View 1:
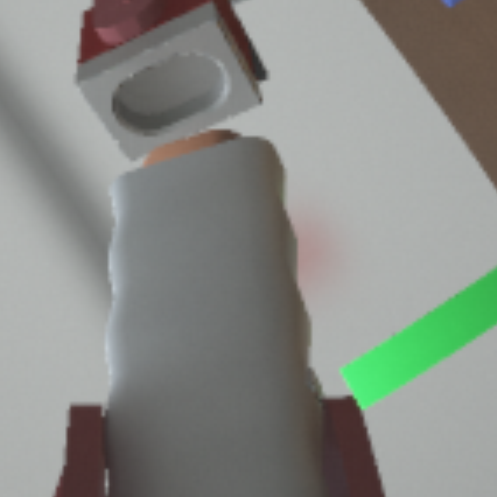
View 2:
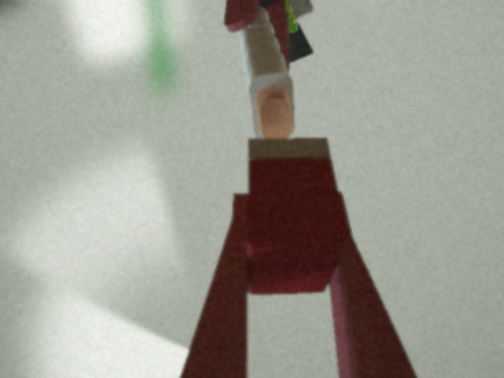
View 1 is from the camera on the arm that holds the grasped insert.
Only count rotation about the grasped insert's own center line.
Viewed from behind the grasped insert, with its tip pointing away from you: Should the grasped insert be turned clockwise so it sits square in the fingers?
Yes
